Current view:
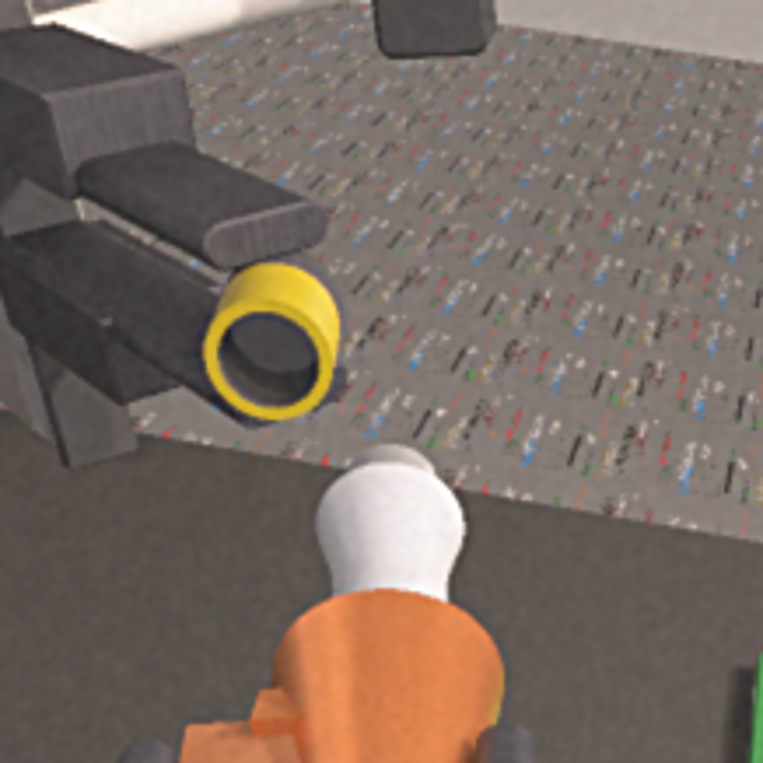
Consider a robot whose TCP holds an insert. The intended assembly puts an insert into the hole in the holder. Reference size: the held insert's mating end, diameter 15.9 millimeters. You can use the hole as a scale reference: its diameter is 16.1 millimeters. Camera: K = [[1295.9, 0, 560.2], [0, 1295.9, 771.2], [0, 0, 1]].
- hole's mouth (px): (269, 360)
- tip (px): (390, 484)
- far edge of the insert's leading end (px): (382, 522)
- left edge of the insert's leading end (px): (346, 476)
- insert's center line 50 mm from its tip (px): (388, 663)
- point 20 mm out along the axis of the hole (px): (253, 417)
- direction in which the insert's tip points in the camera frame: [-0.09, -0.67, 0.74]
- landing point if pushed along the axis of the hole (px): (391, 481)
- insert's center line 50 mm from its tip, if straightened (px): (375, 657)
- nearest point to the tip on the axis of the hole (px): (268, 363)

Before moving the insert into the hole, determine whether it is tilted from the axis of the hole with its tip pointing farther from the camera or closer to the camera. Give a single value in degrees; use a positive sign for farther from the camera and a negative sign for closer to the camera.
-1

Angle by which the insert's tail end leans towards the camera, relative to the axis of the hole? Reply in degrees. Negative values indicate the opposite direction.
-1

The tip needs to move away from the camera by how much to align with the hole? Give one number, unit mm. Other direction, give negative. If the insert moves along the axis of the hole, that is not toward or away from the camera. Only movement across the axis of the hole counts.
-16.4

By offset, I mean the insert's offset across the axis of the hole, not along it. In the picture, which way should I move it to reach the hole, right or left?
left

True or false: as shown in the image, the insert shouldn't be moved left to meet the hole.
False

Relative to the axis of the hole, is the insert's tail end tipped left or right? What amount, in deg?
right, 2 degrees

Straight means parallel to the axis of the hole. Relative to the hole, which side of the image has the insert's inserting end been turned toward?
Left
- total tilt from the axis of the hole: 2 degrees
